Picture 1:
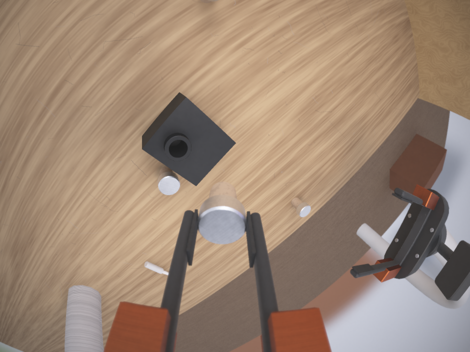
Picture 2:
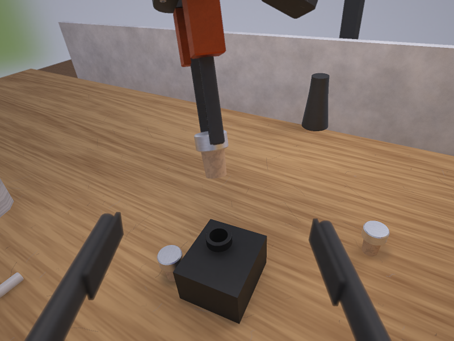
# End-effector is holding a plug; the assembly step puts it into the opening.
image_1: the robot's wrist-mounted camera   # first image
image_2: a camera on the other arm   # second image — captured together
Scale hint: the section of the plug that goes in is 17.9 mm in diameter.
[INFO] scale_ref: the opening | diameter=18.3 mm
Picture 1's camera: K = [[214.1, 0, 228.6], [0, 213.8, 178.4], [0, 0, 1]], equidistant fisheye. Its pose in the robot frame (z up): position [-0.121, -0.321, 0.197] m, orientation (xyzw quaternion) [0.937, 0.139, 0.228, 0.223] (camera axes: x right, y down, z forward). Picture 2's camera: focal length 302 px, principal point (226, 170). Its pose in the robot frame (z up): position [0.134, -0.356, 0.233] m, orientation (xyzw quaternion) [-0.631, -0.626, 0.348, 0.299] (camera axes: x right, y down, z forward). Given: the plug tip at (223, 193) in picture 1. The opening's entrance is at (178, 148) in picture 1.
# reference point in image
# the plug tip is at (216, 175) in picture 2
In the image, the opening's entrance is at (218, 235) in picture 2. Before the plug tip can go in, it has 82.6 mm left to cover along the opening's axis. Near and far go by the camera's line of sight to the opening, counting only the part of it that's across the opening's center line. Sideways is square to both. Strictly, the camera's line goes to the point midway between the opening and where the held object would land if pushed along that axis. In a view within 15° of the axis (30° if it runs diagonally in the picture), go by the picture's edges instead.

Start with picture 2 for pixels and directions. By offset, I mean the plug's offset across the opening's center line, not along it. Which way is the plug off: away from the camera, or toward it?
toward
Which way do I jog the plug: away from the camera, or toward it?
away
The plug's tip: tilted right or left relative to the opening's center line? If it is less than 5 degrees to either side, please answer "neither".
neither
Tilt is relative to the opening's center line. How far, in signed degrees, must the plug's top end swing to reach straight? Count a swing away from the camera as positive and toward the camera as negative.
-21°
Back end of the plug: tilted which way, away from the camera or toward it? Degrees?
Away from the camera, 21°
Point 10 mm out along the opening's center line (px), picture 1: (180, 152)
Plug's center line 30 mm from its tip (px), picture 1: (222, 223)
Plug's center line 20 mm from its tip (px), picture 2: (212, 150)
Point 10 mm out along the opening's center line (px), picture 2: (217, 228)
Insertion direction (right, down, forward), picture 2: [0.06, 0.81, 0.58]
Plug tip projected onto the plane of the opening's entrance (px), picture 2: (223, 245)
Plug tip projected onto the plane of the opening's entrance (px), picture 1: (193, 146)
